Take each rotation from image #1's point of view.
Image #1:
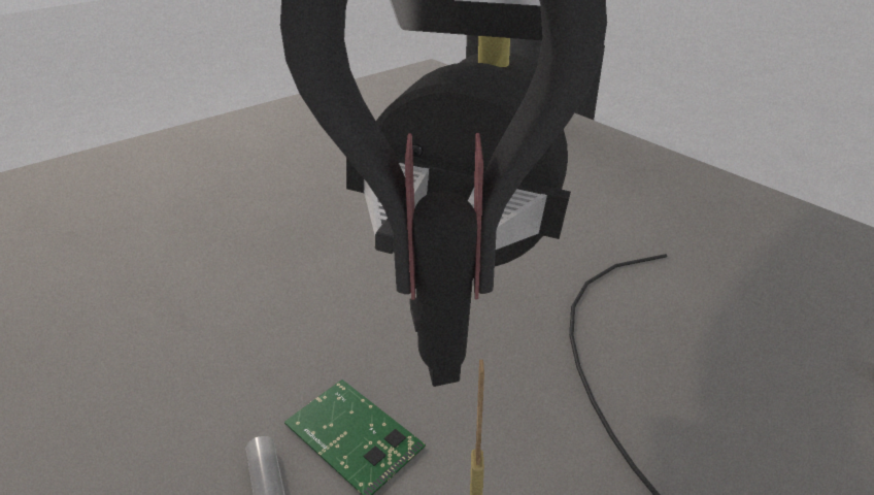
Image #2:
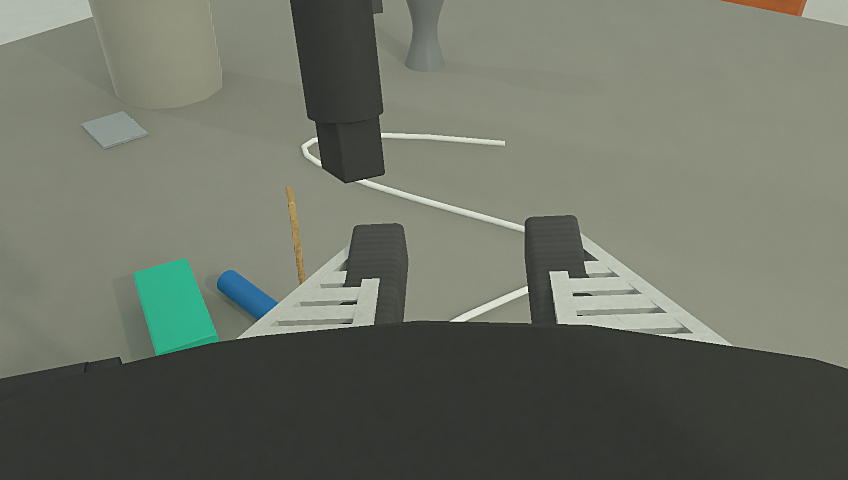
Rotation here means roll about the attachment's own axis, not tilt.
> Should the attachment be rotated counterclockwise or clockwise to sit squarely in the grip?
Clockwise
